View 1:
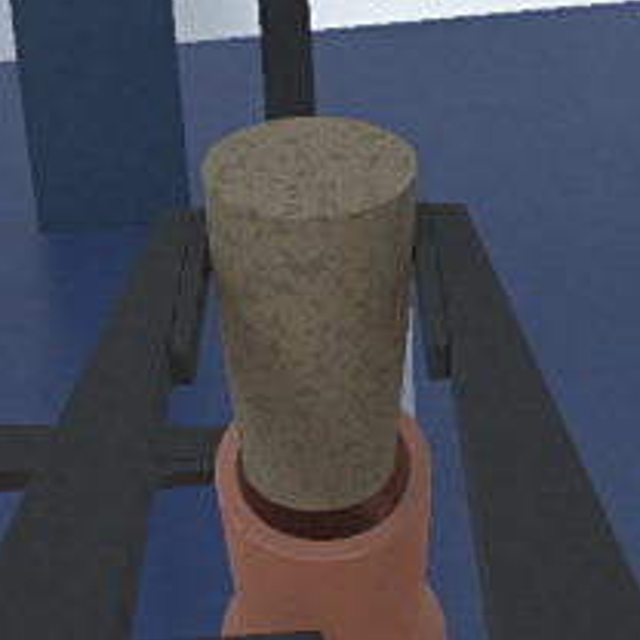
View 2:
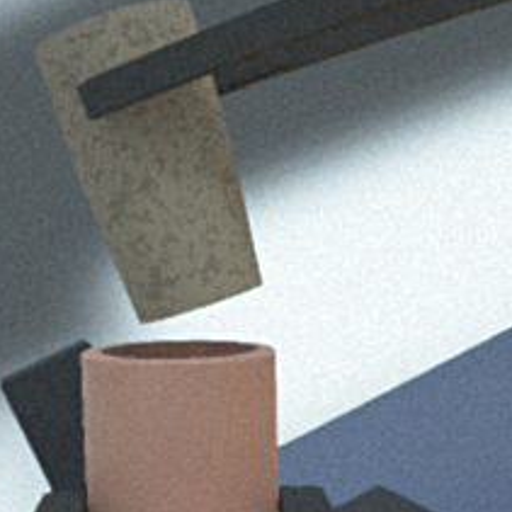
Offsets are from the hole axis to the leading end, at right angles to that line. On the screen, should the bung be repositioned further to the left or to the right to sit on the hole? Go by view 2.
It should be repositioned further to the left.

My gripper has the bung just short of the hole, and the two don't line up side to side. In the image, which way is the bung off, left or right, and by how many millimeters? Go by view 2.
Right, 3.5 mm

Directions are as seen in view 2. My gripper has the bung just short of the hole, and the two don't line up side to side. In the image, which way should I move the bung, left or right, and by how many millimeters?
Left, 3.5 mm

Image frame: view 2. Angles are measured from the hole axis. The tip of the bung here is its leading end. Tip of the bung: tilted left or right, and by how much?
Right by 17°
